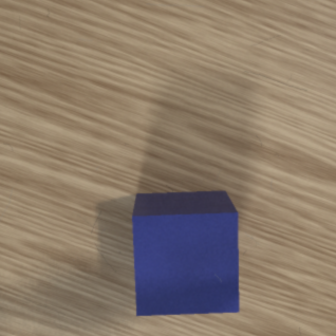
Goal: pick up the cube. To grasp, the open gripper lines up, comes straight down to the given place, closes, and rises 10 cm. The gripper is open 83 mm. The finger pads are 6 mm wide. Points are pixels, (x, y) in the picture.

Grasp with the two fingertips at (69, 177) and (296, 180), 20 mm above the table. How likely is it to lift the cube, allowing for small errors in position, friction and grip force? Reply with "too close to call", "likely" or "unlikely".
unlikely
